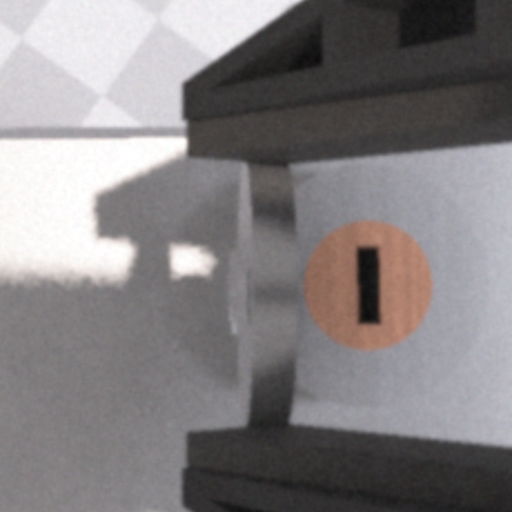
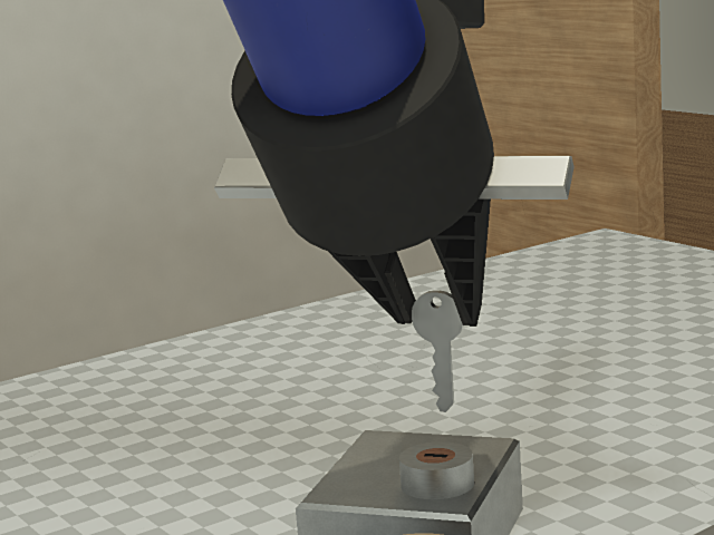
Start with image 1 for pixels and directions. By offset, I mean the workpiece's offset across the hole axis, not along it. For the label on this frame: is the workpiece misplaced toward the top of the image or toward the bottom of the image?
Bottom
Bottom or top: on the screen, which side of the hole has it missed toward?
bottom
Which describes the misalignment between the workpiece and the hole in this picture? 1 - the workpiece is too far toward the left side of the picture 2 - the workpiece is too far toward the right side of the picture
1
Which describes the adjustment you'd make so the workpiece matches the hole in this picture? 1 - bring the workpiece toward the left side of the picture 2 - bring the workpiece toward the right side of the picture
2
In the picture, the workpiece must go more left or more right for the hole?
More right
